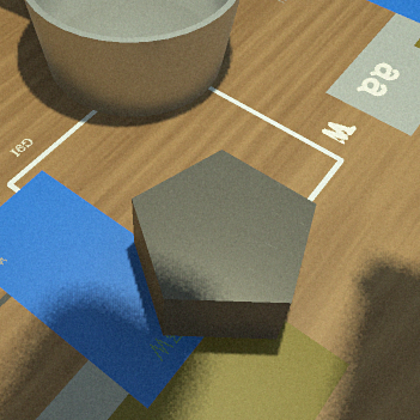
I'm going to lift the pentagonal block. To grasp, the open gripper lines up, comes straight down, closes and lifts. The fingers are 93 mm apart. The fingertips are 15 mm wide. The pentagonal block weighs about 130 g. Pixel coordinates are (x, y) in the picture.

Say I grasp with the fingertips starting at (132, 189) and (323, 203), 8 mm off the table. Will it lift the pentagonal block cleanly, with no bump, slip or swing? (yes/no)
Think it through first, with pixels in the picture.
Way in: clear.
The fingers overlap it by 28 mm from their tips.
They meet a corner or a slope.
That's too steep for friction to hold.
Answer: no
